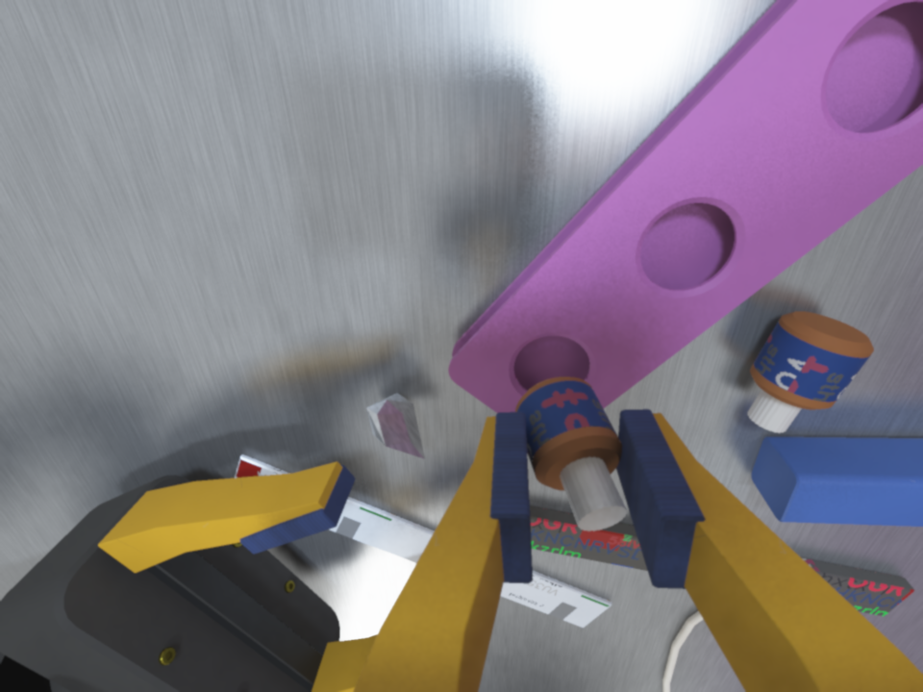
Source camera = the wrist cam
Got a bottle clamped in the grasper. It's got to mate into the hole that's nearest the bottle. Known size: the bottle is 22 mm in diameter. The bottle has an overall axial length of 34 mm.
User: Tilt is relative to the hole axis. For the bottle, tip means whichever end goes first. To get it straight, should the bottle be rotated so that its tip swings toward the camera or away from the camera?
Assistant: Away from the camera

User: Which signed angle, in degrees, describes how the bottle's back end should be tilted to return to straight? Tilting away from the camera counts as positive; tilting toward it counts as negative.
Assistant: -16°

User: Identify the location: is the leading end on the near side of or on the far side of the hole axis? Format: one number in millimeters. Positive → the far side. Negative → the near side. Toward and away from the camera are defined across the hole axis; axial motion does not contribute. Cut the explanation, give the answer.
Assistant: -1.6

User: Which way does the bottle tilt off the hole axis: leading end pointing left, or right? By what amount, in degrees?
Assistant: 12° left

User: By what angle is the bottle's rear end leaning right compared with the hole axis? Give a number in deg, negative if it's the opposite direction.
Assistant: 12

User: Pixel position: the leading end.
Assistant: [552, 399]

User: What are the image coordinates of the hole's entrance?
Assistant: [551, 370]

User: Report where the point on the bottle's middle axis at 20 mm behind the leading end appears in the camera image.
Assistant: [578, 462]

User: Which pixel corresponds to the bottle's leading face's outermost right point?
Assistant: [583, 390]

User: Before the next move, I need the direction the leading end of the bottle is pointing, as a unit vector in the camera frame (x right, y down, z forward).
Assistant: [-0.16, -0.66, 0.73]

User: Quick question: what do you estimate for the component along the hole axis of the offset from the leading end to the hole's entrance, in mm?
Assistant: 16.9

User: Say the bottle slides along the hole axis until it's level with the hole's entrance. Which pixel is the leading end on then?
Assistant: [547, 366]

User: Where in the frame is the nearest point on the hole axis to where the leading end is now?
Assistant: [556, 403]

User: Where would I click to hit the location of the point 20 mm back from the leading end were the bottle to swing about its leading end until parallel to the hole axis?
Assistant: [559, 450]

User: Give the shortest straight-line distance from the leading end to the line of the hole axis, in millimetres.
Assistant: 2.0
